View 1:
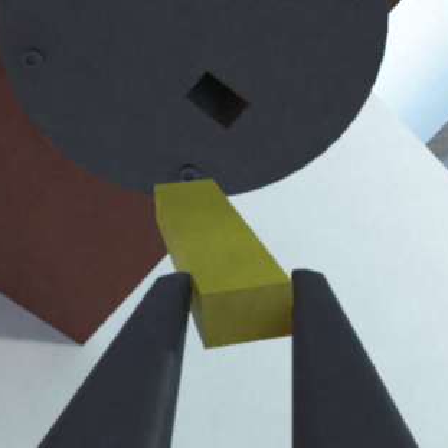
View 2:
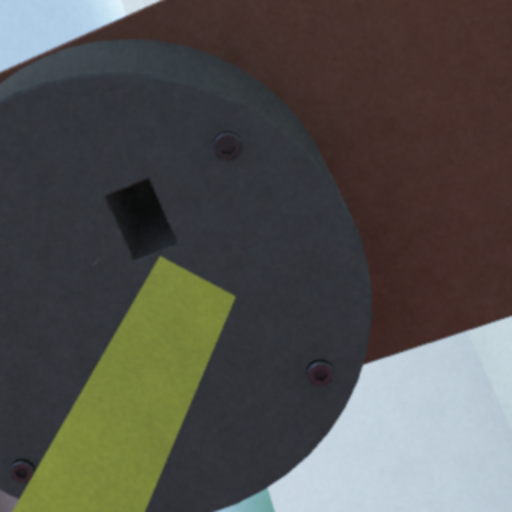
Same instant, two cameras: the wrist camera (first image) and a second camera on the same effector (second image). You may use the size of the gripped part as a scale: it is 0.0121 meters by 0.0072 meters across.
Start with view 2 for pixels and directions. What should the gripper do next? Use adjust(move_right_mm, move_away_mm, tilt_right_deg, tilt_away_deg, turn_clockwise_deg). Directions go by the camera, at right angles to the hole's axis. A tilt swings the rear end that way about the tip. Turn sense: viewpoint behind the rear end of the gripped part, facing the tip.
adjust(-8.3, 3.0, 14, -11, 43)
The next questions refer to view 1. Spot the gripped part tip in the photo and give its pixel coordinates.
(184, 198)
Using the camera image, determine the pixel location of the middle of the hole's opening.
(216, 100)
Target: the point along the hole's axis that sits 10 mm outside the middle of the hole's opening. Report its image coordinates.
(216, 116)
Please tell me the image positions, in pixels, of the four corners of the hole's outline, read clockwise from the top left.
(207, 71), (249, 104), (226, 129), (183, 97)
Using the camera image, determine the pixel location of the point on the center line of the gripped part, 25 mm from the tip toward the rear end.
(199, 226)
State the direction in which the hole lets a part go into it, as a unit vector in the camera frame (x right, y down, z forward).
[-0.11, -0.28, 0.95]
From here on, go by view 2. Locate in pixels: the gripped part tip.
(187, 294)
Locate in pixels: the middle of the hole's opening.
(141, 220)
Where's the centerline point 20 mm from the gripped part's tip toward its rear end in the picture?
(146, 375)
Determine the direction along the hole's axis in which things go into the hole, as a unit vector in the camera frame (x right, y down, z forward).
[0.12, -0.34, 0.93]
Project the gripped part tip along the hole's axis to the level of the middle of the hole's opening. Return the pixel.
(187, 208)
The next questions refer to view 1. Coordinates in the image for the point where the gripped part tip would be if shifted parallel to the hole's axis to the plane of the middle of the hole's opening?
(191, 123)
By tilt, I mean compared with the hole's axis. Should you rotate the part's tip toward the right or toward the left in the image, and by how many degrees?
Toward the right, 7.9°
